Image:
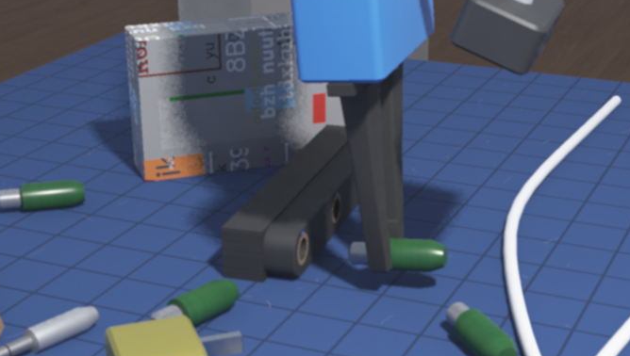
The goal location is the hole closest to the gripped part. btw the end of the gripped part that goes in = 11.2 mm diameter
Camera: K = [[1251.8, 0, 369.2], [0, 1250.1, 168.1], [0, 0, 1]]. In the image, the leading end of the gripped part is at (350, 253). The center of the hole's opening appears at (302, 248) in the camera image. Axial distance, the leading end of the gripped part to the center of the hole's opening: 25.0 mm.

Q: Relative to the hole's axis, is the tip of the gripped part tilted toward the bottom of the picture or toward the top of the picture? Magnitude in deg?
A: Down, 5°
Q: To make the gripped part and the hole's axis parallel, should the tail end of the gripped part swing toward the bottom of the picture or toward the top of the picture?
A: Down
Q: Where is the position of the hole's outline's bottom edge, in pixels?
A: (301, 260)
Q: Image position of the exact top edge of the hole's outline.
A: (304, 237)
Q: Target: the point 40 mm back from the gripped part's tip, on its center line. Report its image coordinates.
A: (428, 255)
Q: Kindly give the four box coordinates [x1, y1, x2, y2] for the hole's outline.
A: [299, 237, 306, 260]
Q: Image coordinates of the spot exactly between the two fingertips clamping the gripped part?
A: (386, 261)
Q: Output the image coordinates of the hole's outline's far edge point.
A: (306, 249)
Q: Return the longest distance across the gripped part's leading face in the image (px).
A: 16 px
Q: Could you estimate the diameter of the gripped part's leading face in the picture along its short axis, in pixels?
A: 5 px
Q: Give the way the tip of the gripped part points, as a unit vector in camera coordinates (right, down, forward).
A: [-0.96, -0.01, 0.28]
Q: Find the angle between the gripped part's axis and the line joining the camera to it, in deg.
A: 73°
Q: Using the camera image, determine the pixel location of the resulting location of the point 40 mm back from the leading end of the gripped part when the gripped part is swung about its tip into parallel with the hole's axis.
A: (428, 262)
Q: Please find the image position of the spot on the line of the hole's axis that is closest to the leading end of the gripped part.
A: (350, 254)
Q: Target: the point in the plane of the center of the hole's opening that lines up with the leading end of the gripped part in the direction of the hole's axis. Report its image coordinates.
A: (302, 247)
